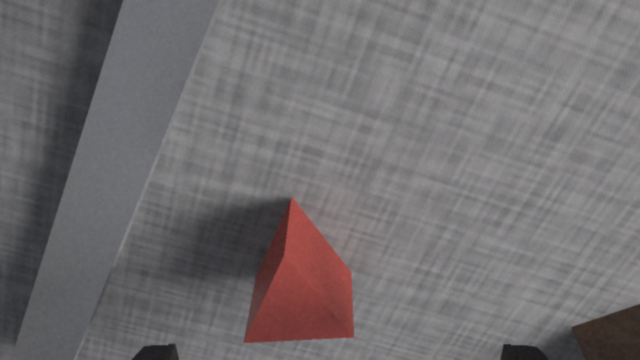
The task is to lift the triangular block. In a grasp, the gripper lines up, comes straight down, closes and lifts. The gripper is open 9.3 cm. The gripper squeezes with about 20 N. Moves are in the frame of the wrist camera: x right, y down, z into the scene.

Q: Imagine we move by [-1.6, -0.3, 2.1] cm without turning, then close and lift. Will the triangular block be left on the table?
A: Yes
